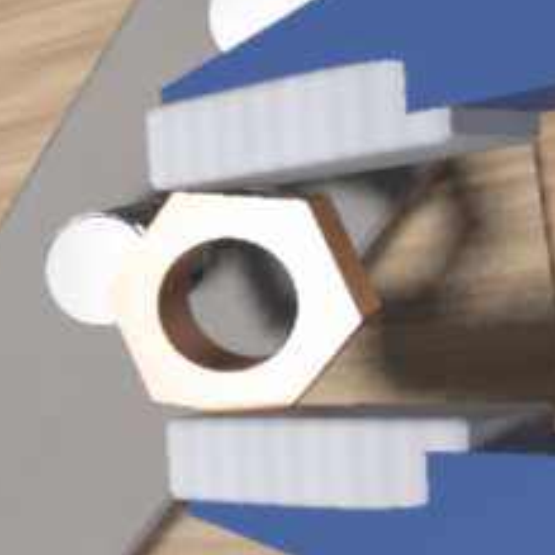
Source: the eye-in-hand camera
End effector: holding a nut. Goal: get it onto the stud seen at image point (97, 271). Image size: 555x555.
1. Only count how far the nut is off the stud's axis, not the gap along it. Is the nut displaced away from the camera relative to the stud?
No
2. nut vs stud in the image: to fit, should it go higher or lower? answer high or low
high
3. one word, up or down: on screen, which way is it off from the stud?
down
